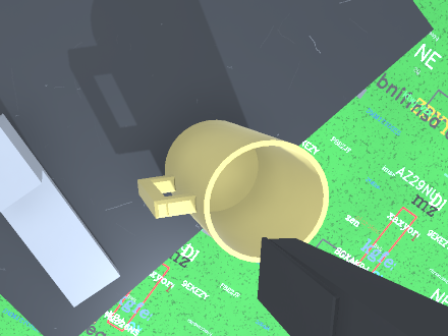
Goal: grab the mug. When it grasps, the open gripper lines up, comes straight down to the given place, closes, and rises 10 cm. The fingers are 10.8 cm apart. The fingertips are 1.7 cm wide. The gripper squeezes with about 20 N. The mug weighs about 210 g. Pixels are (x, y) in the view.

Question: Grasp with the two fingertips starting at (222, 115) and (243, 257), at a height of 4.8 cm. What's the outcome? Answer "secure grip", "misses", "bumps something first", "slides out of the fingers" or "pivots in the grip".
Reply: secure grip
